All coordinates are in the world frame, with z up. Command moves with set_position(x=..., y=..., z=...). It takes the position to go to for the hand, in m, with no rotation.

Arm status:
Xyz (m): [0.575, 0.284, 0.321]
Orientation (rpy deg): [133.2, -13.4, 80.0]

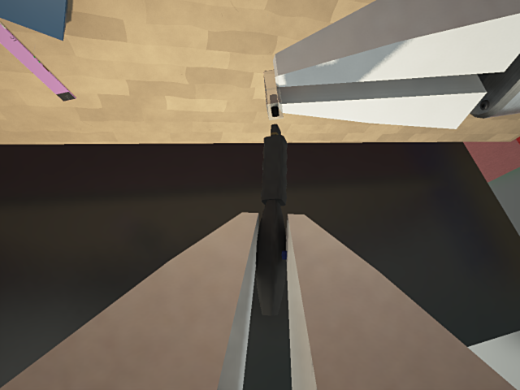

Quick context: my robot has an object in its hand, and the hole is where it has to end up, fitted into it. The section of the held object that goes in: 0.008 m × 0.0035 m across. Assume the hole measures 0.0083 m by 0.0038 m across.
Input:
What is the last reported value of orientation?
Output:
[133.2, -13.4, 80.0]
